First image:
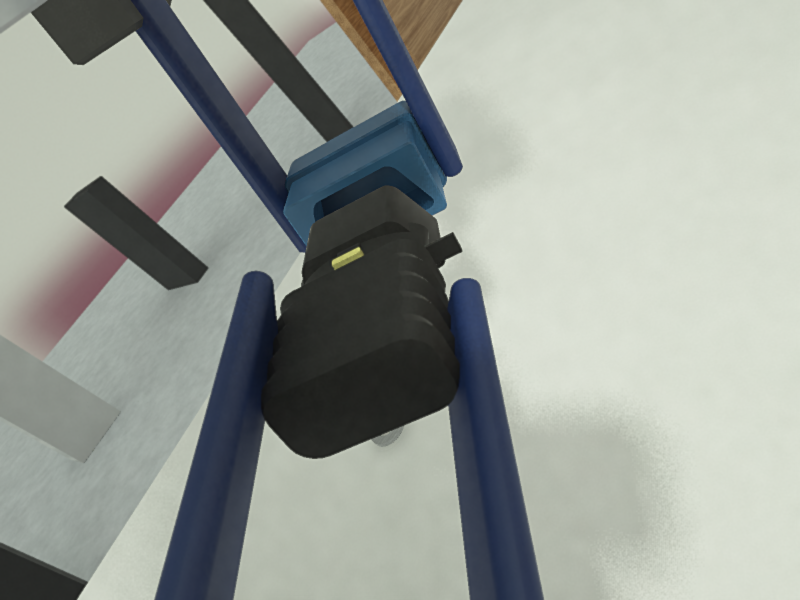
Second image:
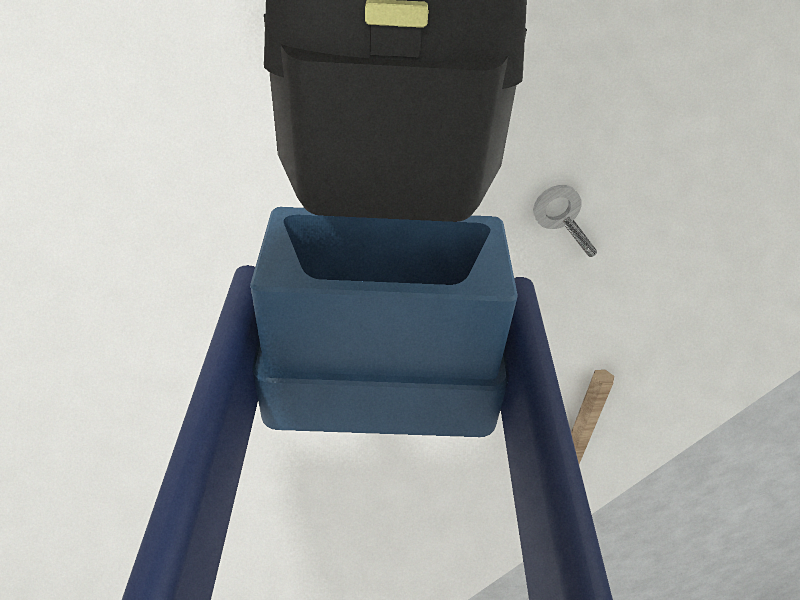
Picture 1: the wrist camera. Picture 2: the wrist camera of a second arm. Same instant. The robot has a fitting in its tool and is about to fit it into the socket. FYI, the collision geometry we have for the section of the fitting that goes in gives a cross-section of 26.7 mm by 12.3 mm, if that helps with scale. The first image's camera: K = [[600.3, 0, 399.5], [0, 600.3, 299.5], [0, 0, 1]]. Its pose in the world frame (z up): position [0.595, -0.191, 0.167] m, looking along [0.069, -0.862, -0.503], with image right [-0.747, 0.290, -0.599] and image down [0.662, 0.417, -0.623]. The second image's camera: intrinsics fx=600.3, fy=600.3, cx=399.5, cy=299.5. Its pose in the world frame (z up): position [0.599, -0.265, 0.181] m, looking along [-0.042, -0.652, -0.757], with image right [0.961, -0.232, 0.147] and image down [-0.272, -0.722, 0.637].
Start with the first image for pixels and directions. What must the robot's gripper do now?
It's lined up and straight, so push it straight in.
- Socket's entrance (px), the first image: (365, 209)
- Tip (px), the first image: (364, 227)
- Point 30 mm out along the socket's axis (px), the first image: (362, 283)
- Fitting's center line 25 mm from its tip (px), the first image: (362, 296)
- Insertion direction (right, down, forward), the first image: [-0.04, -0.54, 0.84]
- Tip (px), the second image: (388, 188)
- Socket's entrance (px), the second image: (386, 248)
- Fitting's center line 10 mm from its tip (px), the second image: (392, 105)
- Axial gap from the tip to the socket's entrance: 9 mm
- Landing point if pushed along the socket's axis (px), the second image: (386, 248)
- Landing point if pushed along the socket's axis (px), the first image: (365, 209)
